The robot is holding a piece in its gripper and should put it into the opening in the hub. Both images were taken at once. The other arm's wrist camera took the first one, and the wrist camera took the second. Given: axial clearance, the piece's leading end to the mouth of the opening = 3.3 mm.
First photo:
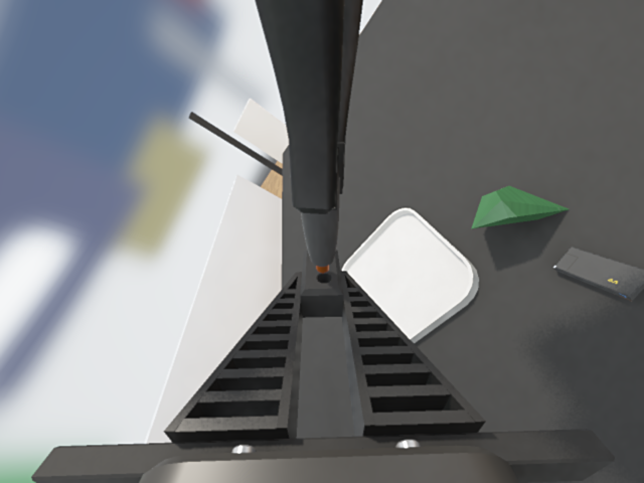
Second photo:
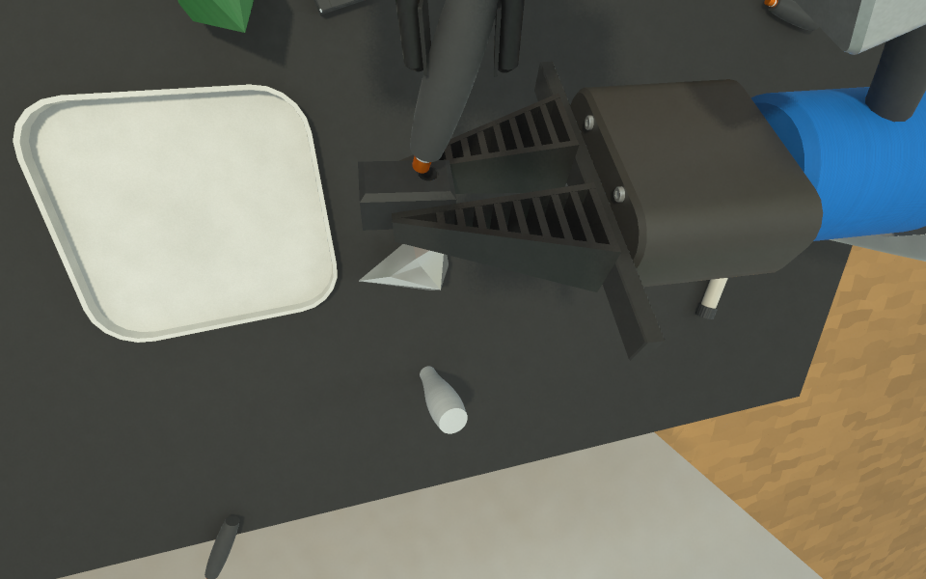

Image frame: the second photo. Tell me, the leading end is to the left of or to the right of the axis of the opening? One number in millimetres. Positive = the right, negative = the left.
-2.5

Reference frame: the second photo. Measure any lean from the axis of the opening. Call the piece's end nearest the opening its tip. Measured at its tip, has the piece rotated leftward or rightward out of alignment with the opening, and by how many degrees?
Leftward, 11°

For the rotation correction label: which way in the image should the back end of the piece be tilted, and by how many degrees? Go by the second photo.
Left, 11°

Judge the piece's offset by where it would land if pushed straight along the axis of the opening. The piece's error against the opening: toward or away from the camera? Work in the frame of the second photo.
Toward

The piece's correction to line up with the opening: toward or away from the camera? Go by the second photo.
Away
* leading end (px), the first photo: [322, 268]
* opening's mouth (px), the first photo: [324, 277]
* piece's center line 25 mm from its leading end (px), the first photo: [320, 225]
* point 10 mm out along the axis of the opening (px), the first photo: [324, 259]
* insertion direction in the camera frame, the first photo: [0.01, 0.83, 0.56]
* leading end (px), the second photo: [420, 166]
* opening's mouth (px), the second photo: [427, 173]
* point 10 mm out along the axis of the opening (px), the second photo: [429, 149]
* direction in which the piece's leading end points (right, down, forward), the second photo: [-0.30, 0.49, 0.82]
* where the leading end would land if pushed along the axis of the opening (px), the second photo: [420, 174]
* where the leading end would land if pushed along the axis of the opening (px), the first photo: [322, 273]
